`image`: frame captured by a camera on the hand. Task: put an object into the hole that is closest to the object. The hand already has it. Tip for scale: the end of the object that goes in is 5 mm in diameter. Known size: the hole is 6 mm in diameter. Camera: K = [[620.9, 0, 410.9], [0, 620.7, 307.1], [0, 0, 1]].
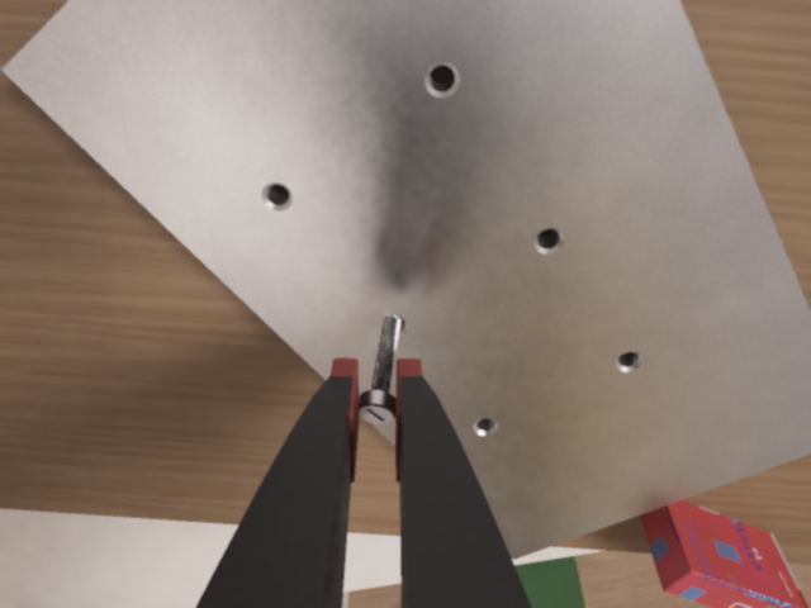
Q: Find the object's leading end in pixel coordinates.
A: (392, 320)
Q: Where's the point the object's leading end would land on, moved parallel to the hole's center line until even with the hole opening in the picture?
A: (394, 301)
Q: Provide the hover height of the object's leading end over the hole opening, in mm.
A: 8.9
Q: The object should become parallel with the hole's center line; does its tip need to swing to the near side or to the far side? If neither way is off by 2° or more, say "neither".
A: Far side
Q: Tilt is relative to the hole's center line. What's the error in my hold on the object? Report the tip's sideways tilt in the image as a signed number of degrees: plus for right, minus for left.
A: 4°
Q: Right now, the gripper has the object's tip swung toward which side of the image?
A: Right
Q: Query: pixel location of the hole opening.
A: (394, 326)
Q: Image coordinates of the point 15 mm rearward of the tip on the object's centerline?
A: (384, 365)
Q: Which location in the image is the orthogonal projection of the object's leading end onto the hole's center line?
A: (393, 346)
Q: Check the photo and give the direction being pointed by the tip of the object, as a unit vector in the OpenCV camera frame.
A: [0.12, -0.77, 0.62]
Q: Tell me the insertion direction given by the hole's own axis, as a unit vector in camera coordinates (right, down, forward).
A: [0.03, -0.58, 0.81]
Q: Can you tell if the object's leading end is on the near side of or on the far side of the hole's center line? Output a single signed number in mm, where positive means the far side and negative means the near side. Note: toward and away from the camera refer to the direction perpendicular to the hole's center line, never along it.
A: -9.1
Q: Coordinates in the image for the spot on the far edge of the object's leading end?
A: (392, 325)
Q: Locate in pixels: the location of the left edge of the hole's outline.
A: (384, 326)
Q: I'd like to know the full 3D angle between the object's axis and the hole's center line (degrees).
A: 16
